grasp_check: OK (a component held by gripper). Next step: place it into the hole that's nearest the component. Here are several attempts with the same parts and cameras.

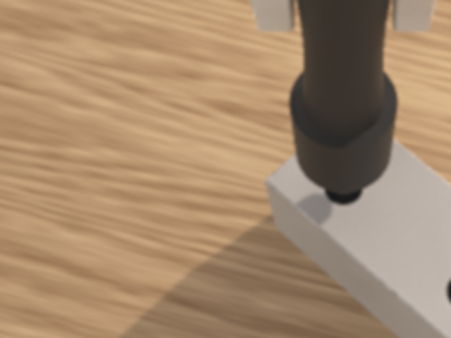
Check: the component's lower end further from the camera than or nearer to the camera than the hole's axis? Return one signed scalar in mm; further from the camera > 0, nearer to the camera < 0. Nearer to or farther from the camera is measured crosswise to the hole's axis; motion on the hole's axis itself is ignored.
0

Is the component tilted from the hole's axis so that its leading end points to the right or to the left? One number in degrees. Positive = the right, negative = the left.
0.0

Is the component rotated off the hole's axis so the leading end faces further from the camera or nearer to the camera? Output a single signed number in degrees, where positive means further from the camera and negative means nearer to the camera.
0.0

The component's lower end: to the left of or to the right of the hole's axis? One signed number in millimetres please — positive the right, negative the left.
0
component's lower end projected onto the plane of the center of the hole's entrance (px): (343,187)

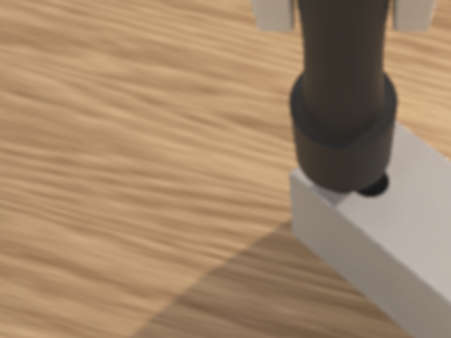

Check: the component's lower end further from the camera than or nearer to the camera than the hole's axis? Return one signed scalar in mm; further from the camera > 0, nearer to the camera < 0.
-1

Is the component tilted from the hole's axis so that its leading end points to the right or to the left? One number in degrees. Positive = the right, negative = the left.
+1.6

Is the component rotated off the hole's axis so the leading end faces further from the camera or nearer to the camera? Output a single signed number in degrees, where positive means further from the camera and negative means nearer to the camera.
+8.0

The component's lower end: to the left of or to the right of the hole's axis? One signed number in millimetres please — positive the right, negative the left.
-7
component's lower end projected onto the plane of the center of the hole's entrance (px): (343,181)

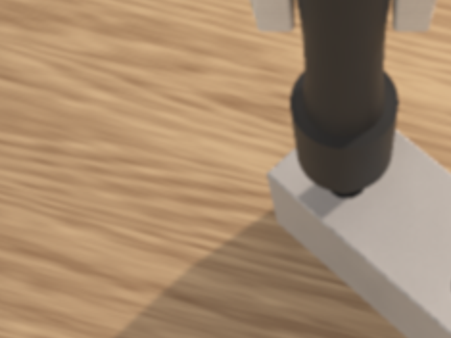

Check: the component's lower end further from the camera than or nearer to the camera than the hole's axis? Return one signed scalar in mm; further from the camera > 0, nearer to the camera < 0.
0

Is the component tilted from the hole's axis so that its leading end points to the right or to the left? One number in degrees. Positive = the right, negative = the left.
+0.2

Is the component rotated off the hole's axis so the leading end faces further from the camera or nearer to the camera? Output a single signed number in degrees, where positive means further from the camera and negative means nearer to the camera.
0.0

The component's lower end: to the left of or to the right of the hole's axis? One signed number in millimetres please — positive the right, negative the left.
-1
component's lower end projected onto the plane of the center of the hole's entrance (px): (344,181)

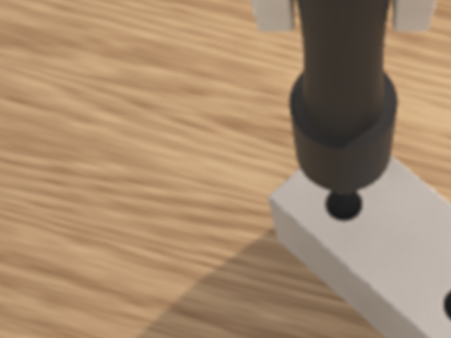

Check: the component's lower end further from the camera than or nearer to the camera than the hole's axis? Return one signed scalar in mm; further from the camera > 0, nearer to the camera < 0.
+2

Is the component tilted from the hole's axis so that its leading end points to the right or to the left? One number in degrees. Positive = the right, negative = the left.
0.0

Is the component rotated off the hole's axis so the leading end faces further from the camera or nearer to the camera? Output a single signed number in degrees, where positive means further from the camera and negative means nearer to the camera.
0.0

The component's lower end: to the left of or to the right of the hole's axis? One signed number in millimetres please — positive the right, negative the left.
0
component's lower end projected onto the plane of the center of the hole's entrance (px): (343,198)

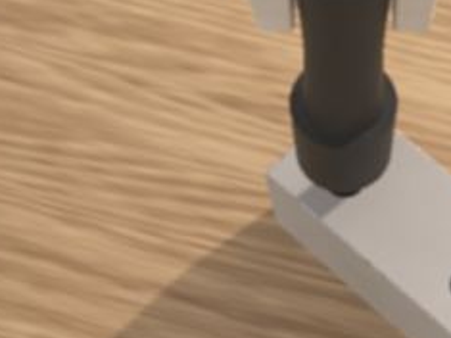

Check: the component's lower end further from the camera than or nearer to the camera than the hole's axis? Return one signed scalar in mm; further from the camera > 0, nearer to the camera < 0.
0

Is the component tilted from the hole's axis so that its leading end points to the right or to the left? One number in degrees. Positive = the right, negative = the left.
-0.3

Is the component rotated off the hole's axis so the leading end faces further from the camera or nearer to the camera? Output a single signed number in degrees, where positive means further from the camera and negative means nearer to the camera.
0.0

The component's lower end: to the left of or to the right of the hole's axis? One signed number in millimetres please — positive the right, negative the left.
0
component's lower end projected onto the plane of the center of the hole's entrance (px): (343,181)

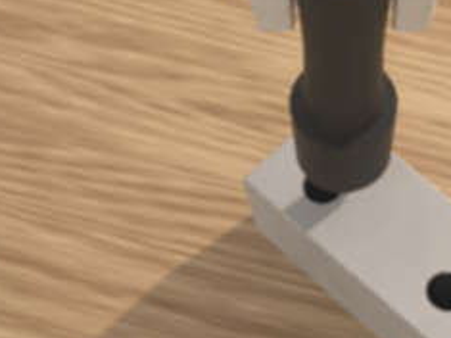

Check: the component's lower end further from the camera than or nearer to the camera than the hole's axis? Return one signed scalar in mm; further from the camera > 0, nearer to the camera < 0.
+1

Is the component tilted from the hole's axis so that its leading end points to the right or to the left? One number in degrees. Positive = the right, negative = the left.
+0.3

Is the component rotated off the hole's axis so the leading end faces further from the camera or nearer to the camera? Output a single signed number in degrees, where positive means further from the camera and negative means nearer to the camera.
+1.0

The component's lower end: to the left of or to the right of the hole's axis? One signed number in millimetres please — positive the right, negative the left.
+6
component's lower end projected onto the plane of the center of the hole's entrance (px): (343,183)

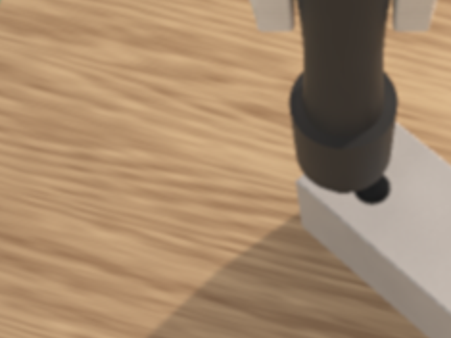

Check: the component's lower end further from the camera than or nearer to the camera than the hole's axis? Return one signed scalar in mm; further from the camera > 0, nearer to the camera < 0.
-4

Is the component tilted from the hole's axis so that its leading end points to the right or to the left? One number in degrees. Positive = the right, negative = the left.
0.0

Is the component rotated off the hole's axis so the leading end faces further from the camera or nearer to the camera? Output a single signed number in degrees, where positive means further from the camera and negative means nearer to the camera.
0.0

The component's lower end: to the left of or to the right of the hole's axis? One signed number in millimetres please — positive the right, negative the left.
-8
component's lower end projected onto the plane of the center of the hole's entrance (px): (343,197)

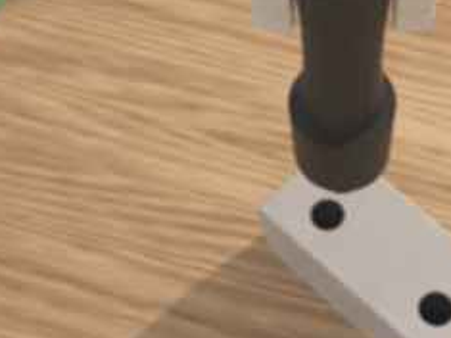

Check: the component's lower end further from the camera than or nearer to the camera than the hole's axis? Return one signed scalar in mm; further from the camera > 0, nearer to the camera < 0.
-2

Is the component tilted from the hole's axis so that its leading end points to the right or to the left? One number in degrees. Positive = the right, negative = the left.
-0.4

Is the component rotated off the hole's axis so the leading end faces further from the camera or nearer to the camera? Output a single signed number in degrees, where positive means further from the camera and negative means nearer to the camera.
0.0

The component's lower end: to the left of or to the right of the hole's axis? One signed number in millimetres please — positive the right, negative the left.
+4
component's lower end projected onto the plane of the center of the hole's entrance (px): (341,220)
